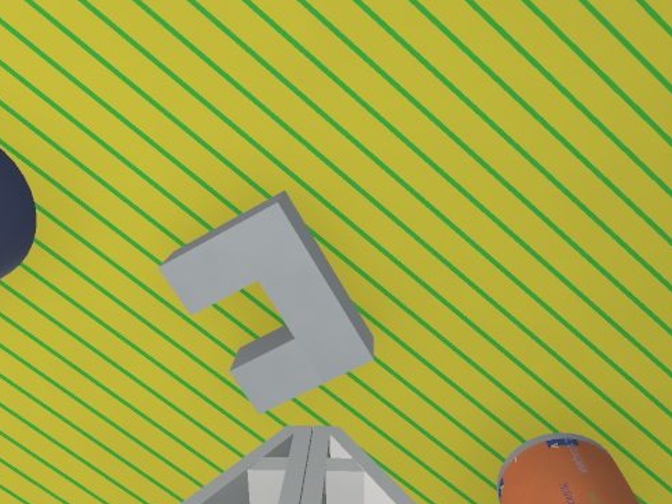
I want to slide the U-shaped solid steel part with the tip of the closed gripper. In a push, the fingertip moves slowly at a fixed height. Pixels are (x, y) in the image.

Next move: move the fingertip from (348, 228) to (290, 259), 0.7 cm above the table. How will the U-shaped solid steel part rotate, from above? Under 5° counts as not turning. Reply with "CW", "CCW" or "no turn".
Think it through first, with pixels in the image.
In the image, it goes mostly left.
The center of mass is at (278, 300).
The push's line passes above the center of mass.
Pushing left, above the center of mass, turns it counterclockwise.
Answer: CCW
